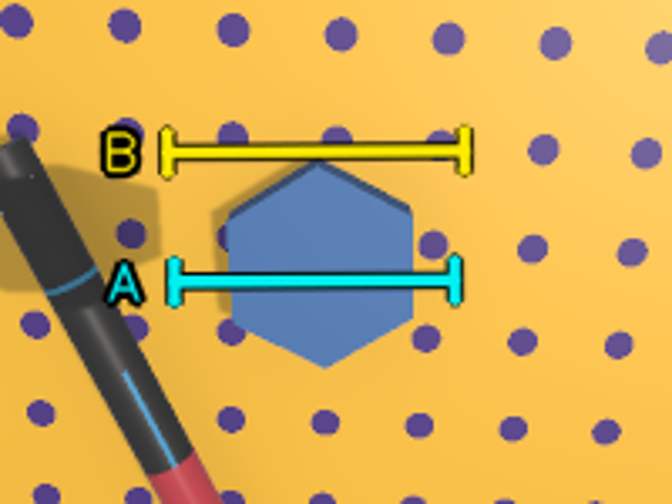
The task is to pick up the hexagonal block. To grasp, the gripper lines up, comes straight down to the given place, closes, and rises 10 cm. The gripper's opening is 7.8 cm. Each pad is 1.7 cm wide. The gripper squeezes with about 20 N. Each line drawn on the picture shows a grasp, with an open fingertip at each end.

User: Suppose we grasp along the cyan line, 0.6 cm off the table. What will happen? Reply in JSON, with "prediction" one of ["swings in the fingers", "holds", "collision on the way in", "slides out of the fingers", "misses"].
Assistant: {"prediction": "holds"}
